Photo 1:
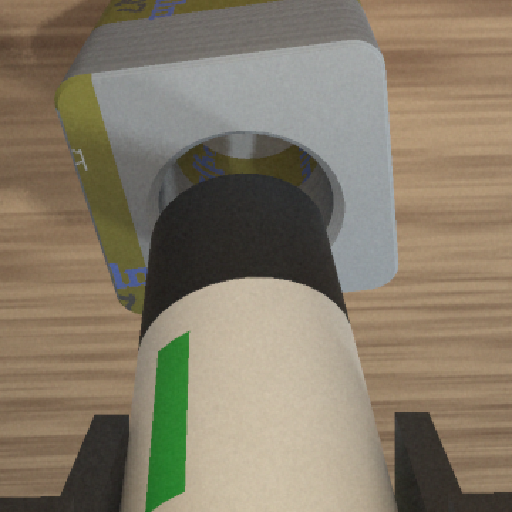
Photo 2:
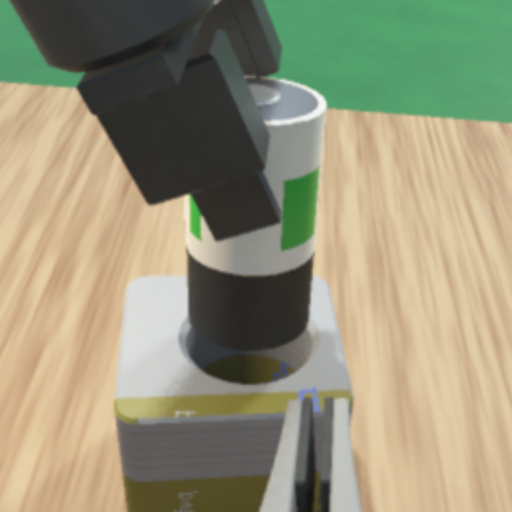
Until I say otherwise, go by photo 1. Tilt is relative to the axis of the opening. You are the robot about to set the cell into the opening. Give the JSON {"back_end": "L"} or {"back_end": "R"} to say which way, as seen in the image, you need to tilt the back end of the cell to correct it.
{"back_end": "L"}

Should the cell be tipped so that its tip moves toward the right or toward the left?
Its tip should move toward the right.

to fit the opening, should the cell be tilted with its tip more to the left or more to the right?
right

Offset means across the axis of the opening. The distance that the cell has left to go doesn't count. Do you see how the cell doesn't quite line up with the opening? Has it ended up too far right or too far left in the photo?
It's ended up too far left.

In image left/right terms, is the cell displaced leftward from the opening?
Yes

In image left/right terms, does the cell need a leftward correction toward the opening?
No
